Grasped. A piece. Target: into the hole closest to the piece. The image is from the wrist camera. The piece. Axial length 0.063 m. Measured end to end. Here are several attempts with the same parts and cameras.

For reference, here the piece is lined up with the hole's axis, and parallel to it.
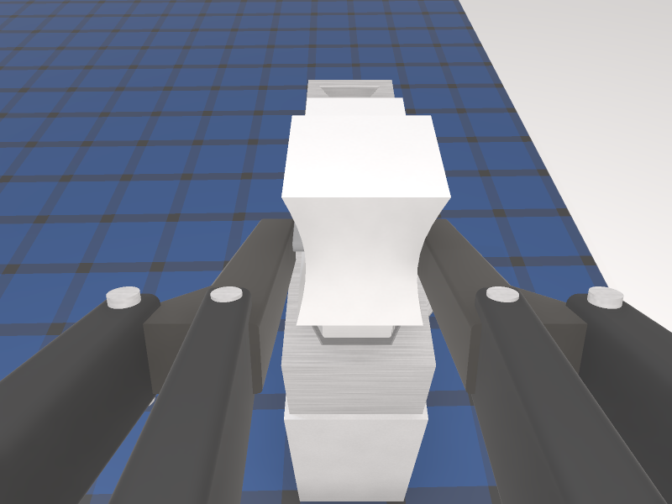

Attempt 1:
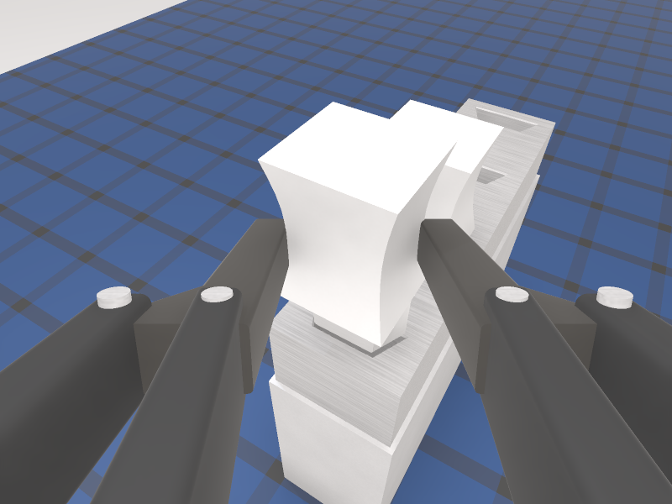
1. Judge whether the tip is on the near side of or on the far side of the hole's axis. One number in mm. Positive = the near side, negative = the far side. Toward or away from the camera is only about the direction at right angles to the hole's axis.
0.0
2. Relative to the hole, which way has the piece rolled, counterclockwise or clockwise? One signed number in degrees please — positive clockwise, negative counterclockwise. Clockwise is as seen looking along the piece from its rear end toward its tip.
0
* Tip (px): [351, 326]

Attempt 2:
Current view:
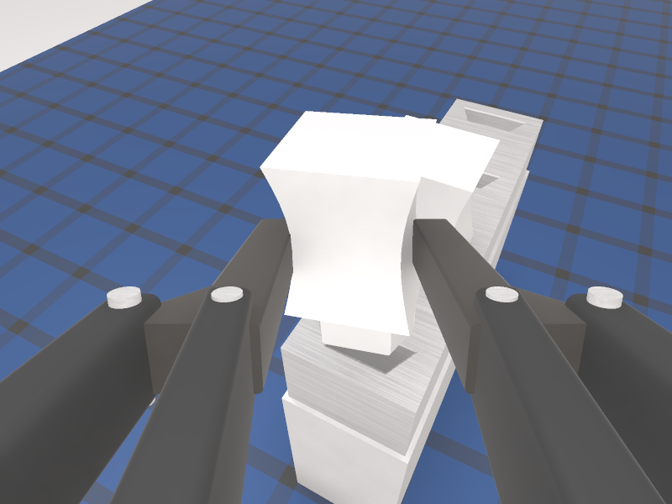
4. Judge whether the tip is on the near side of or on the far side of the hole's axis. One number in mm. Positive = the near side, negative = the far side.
2.3
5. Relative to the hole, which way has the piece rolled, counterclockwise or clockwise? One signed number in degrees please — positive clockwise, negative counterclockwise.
-13
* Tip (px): [360, 336]

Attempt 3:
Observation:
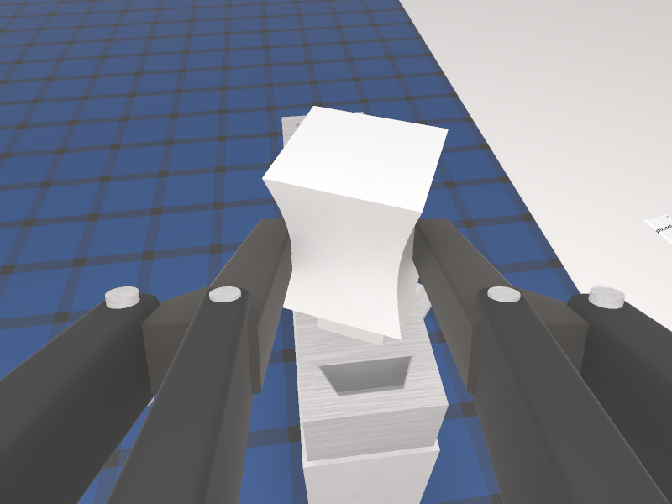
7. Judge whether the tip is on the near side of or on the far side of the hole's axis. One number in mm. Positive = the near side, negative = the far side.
-6.9
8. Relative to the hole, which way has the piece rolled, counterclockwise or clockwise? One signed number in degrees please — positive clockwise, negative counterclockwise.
25
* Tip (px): [354, 323]

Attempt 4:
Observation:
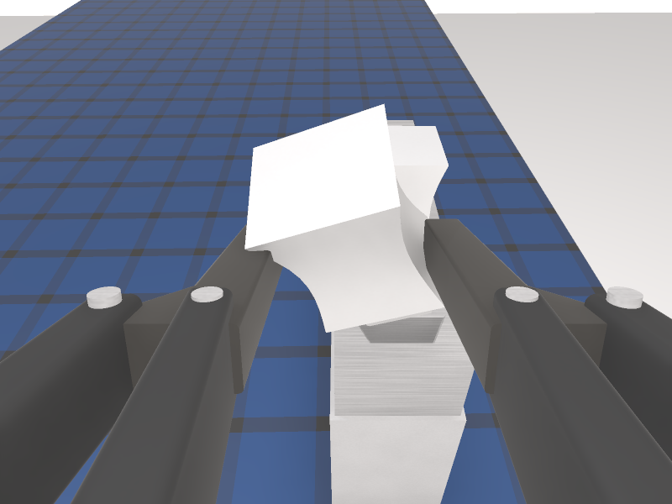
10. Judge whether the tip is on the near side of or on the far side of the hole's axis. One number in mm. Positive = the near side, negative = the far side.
4.1
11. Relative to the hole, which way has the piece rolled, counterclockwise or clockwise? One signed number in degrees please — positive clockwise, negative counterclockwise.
0
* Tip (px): [397, 304]

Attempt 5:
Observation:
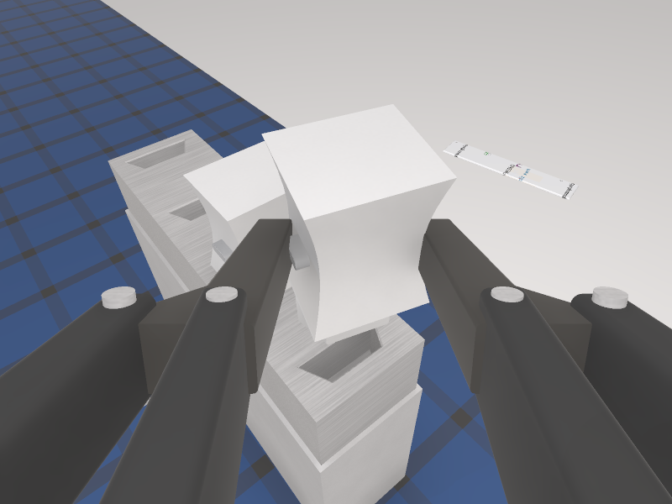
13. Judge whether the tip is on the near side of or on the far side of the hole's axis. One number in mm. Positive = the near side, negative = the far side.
-1.4
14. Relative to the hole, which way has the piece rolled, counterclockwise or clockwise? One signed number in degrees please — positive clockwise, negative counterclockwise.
17
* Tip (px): [351, 320]

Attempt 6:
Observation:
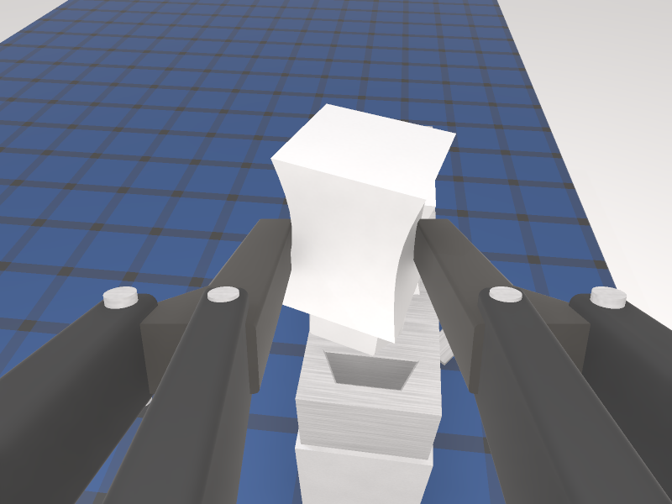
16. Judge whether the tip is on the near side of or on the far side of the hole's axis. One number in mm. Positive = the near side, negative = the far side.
-0.6
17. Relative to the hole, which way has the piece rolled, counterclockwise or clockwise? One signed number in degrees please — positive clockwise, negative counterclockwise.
14
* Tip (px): [347, 332]

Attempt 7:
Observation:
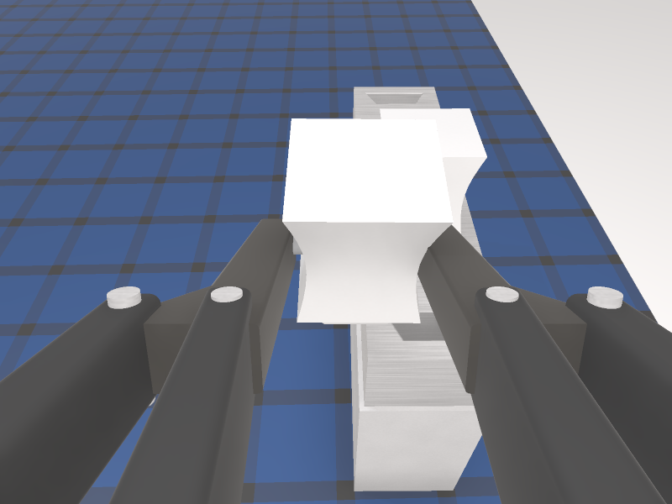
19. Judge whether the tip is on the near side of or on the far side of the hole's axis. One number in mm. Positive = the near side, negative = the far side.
6.5
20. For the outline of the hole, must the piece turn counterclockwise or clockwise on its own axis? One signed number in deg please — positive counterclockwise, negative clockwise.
0
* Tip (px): [355, 309]
